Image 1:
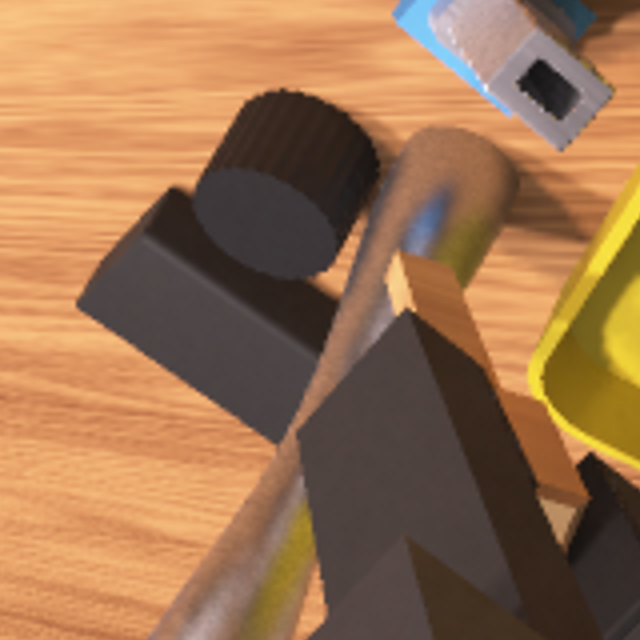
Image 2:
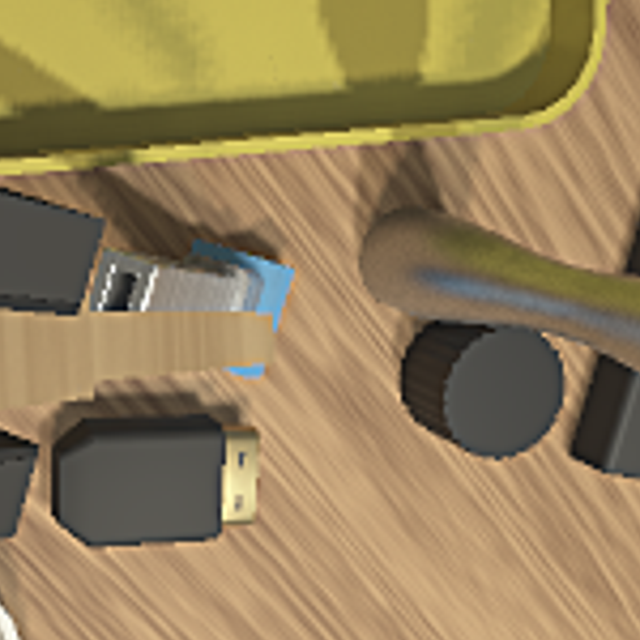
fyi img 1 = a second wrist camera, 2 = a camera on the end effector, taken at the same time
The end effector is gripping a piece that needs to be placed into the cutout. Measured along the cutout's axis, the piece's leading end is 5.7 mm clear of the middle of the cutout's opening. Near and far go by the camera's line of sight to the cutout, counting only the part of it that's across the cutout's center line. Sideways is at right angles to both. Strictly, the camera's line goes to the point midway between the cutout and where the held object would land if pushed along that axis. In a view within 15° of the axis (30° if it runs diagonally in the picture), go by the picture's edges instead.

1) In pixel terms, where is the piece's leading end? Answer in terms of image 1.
(418, 272)

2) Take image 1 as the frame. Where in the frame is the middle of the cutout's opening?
(550, 90)

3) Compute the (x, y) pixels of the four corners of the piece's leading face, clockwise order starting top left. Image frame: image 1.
(396, 248), (451, 266), (440, 296), (385, 278)

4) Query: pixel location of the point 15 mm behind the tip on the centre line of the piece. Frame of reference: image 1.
(429, 305)

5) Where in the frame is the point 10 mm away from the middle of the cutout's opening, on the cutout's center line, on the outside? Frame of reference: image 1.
(564, 108)

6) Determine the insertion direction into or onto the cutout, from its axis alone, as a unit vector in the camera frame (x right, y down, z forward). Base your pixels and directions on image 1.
[0.02, -0.40, 0.92]

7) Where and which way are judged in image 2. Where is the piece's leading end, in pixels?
(261, 338)

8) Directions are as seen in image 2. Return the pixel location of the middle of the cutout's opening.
(117, 295)

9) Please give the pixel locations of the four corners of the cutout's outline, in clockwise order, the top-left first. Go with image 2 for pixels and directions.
(112, 267), (136, 275), (122, 322), (99, 314)

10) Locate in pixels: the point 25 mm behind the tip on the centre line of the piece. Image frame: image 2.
(190, 342)

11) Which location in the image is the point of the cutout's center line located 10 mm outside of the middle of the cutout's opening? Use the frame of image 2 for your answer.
(89, 291)

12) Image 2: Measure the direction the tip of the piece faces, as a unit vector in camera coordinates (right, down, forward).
[0.47, -0.07, 0.88]

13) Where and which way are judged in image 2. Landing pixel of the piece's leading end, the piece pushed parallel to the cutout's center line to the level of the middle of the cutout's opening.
(273, 339)

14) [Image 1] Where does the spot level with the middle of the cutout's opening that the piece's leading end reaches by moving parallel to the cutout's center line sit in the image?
(414, 258)

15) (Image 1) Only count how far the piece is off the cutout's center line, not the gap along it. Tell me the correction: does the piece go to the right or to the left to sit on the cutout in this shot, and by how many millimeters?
To the right, 24.9 millimeters

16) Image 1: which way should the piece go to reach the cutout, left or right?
right

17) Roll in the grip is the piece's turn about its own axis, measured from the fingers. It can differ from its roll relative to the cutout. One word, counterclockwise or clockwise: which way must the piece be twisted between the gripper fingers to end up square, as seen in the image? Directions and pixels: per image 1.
clockwise

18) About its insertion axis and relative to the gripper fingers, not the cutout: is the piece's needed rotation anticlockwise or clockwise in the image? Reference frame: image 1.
clockwise

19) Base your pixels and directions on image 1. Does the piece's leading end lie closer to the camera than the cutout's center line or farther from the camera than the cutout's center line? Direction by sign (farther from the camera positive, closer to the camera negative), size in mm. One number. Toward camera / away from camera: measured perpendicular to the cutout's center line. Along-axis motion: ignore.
11.6

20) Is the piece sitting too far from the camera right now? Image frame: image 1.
Yes

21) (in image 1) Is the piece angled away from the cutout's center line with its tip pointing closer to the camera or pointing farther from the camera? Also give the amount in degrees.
3.4° farther

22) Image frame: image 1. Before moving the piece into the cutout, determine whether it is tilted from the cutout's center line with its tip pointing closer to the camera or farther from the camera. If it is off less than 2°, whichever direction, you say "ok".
farther

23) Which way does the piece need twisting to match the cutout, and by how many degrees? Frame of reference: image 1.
Clockwise, 20.7°
